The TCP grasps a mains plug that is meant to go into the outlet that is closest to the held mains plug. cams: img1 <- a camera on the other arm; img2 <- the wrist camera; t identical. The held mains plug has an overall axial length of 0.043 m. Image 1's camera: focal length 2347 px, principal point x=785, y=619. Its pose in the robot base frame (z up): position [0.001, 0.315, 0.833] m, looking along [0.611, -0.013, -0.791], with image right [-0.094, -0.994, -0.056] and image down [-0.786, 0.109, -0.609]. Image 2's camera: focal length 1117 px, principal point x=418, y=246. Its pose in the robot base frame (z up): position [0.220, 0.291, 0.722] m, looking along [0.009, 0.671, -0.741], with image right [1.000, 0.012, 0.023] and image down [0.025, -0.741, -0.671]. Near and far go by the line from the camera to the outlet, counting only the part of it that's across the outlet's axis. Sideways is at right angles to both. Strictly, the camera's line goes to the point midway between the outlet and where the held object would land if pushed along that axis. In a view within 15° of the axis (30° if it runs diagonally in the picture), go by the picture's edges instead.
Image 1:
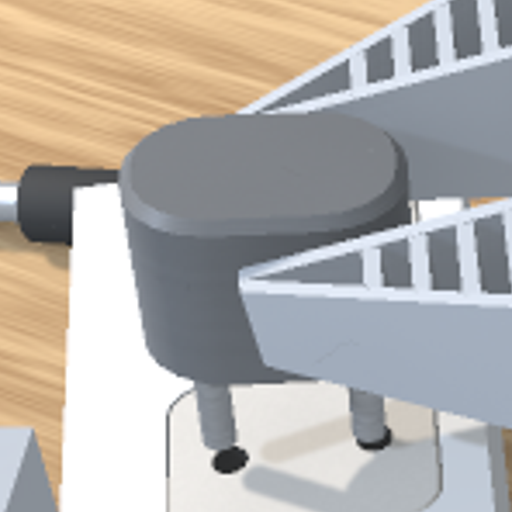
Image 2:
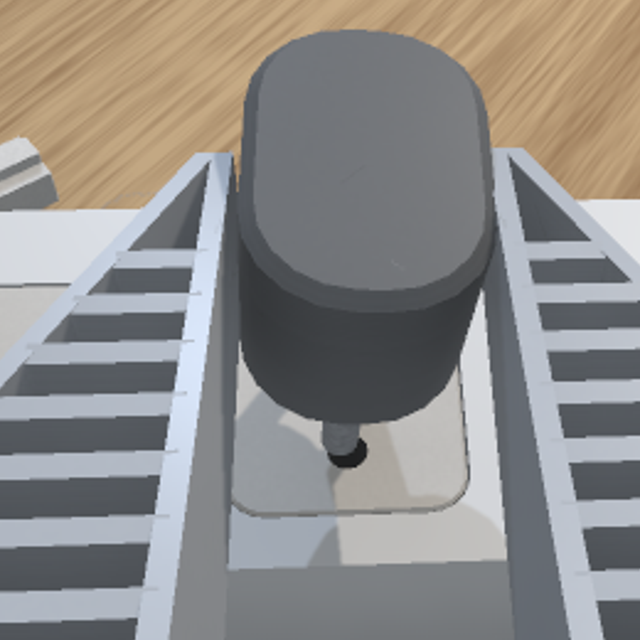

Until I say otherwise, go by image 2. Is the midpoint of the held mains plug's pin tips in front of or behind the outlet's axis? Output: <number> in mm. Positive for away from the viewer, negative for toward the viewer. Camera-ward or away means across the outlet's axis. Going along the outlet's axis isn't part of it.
0.3

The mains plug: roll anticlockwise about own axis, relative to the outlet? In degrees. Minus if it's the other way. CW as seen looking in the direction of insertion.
0

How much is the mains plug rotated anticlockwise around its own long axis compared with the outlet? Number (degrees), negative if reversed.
0

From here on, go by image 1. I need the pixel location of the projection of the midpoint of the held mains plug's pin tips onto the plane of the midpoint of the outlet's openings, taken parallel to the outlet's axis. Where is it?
x=300, y=454

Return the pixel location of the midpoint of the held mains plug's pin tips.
x=295, y=438

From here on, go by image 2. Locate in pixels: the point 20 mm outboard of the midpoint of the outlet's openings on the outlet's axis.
x=342, y=282

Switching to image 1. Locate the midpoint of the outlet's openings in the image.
x=302, y=449

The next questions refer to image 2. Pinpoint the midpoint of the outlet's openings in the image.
x=346, y=385

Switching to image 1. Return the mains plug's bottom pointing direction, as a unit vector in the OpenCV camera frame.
[-0.06, 0.70, 0.72]

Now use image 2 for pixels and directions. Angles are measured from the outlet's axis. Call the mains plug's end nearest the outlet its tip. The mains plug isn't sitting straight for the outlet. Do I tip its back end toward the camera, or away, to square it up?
Away

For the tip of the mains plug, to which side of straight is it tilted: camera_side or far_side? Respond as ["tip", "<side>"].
["tip", "far_side"]

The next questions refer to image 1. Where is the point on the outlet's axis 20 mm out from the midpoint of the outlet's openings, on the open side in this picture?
x=267, y=341

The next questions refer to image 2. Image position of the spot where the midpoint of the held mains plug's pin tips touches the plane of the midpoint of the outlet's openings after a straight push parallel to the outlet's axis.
x=340, y=383

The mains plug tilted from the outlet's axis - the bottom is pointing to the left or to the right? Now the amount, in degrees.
Left, 5°

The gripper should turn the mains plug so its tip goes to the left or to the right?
So the tip goes to the right.

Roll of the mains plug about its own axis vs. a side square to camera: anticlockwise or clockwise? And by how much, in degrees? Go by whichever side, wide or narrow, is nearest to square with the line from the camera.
Anticlockwise, 7°

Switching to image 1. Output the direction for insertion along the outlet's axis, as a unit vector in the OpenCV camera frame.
[0.06, 0.61, 0.79]

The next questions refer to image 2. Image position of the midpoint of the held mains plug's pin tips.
x=339, y=368

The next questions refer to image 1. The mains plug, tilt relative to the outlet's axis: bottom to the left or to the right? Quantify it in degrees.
Left, 9°

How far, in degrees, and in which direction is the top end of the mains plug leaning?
9° to the right
